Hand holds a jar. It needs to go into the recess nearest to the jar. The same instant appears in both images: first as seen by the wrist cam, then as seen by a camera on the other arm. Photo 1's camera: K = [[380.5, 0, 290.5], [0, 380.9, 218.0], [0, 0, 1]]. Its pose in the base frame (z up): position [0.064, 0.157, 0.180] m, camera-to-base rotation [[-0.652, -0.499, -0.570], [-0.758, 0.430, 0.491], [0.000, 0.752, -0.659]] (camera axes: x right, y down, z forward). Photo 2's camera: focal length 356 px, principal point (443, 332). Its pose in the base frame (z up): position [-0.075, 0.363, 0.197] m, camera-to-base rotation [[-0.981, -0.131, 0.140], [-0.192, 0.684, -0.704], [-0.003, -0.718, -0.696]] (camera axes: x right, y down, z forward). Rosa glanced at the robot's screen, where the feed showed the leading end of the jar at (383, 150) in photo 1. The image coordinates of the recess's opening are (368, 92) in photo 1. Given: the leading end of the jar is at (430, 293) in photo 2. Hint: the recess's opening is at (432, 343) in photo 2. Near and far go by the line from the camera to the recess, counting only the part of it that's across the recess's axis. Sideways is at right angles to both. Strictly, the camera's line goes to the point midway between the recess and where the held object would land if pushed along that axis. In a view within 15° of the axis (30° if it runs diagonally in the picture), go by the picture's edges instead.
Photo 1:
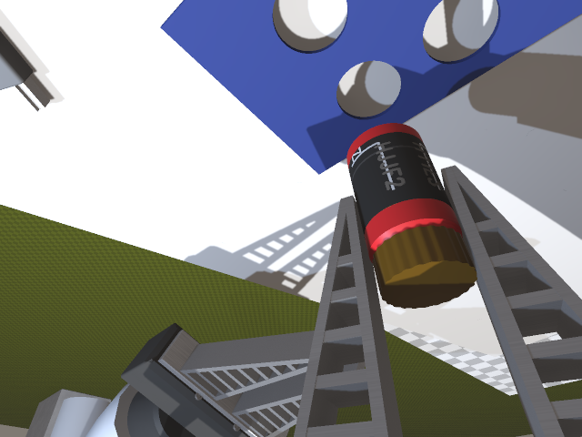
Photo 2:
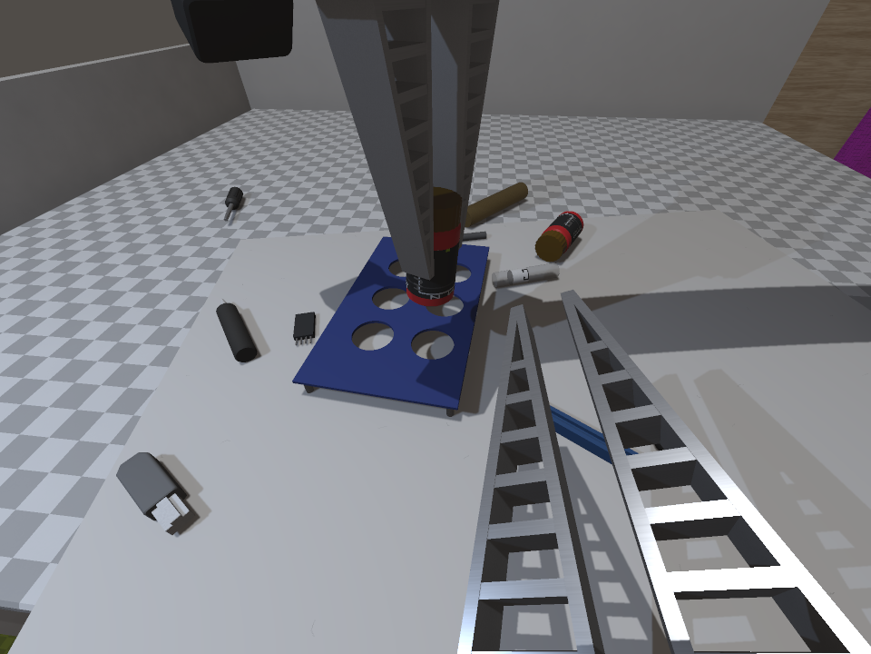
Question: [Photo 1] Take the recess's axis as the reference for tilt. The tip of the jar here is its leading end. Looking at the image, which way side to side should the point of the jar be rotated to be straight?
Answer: Right

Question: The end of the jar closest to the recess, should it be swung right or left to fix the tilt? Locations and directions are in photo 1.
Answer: It should be swung right.

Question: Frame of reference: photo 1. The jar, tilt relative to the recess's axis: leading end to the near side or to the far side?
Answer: Near side
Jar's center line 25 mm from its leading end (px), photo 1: (398, 197)
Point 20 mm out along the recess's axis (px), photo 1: (375, 116)
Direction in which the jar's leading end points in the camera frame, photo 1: [-0.06, -0.77, 0.64]
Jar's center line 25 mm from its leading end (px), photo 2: (431, 258)
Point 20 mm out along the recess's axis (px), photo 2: (431, 322)
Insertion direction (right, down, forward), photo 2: [0.00, 0.72, 0.70]
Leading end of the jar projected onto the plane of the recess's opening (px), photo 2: (431, 343)
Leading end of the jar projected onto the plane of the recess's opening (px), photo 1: (368, 91)
